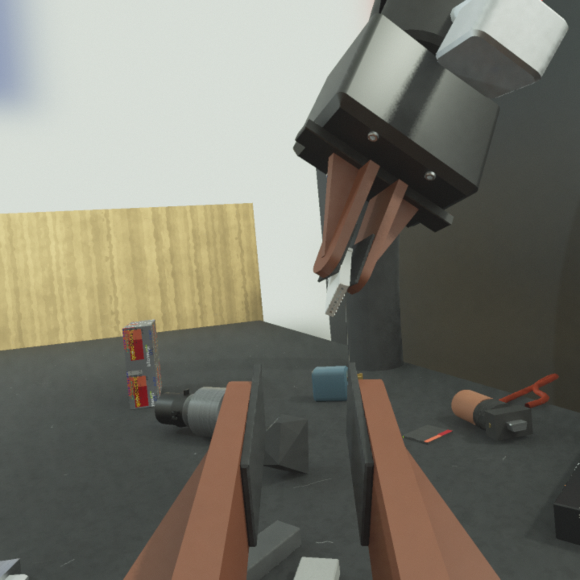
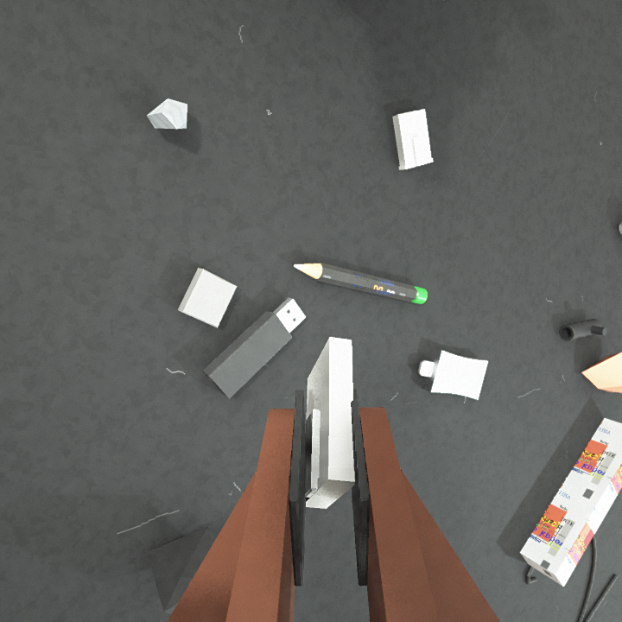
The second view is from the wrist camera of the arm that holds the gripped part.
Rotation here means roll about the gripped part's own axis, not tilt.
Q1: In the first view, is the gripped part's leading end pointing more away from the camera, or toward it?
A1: Toward

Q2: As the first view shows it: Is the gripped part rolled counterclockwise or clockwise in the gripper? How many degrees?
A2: Counterclockwise, 15°
